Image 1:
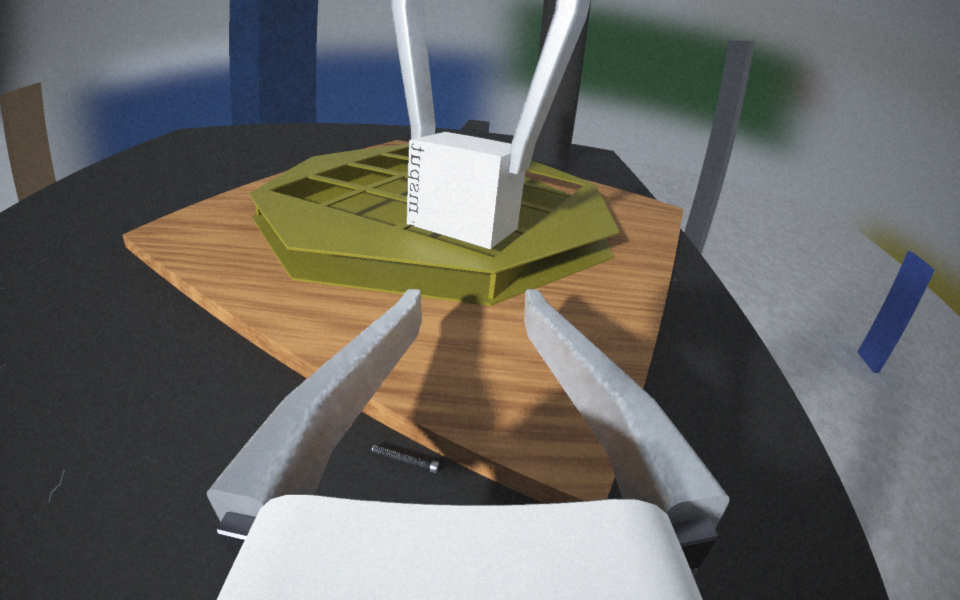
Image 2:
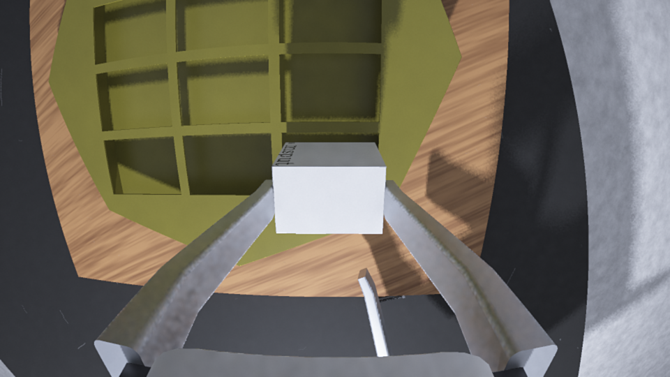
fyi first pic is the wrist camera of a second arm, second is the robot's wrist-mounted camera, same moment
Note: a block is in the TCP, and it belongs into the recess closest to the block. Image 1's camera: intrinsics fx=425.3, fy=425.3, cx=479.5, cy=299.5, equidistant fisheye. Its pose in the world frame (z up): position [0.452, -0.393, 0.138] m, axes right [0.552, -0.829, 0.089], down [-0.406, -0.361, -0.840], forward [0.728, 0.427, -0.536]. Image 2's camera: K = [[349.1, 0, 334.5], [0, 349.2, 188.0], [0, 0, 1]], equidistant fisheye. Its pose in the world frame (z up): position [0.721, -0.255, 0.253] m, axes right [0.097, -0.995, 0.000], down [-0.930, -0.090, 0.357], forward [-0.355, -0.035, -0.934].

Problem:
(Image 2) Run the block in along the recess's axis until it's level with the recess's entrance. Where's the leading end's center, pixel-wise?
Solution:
(330, 168)

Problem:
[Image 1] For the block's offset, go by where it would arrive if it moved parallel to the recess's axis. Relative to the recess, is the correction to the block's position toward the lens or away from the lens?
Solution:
Away from the lens

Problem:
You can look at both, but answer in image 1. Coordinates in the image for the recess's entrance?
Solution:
(464, 230)

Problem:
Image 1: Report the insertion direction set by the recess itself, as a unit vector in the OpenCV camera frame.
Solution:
[-0.09, 0.84, 0.54]

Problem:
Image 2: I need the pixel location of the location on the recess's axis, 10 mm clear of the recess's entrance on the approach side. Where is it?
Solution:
(330, 169)

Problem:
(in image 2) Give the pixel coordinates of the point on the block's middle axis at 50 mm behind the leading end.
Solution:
(329, 199)

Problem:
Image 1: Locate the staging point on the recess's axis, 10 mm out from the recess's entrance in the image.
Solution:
(465, 215)

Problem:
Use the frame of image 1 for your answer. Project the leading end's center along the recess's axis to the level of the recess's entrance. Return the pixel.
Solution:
(462, 231)

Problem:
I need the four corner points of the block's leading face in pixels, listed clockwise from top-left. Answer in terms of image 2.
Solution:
(285, 142), (374, 142), (372, 197), (288, 196)

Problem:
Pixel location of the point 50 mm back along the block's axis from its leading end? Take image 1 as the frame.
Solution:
(469, 146)

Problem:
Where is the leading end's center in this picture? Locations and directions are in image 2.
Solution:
(330, 170)

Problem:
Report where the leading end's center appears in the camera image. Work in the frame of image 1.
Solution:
(462, 226)

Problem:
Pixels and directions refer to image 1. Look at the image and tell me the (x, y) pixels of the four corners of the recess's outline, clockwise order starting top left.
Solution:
(402, 228), (440, 209), (524, 232), (493, 257)

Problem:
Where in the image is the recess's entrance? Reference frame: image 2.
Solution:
(330, 164)
